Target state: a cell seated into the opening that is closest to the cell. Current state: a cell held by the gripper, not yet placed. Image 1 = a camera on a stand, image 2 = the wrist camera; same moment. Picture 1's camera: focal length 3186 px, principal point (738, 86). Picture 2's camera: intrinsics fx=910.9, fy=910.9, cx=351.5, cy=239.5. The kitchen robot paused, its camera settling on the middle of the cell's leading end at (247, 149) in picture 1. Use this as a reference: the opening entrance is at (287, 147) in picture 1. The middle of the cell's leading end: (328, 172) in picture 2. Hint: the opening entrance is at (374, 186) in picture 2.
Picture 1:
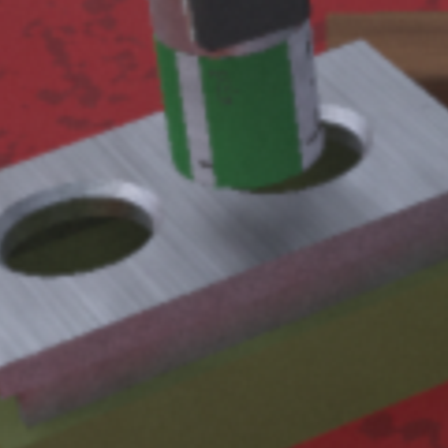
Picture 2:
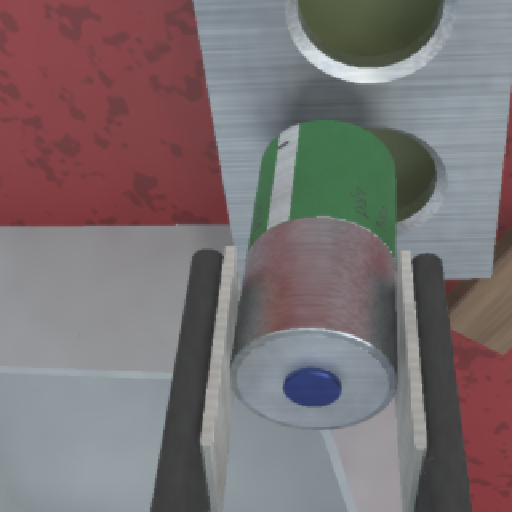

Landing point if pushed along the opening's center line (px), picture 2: (328, 146)
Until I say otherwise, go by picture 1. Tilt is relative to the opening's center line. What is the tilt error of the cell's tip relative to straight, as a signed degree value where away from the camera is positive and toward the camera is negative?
+2°
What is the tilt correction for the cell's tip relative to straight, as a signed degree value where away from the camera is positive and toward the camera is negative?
-2°
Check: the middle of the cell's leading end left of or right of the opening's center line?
Left
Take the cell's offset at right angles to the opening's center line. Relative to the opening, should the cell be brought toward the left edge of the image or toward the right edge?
It should be brought toward the right edge.
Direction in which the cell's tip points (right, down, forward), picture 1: [0.03, 0.85, 0.53]
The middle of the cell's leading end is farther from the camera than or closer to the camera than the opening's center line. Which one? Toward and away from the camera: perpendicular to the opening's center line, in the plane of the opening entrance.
Closer
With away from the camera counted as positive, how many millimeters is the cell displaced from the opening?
-12.2 mm
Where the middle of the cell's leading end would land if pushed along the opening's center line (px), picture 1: (254, 189)
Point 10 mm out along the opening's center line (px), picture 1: (279, 99)
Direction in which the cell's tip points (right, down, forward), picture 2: [0.03, -0.70, 0.71]
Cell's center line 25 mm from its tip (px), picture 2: (321, 266)
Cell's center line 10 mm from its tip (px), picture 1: (241, 99)
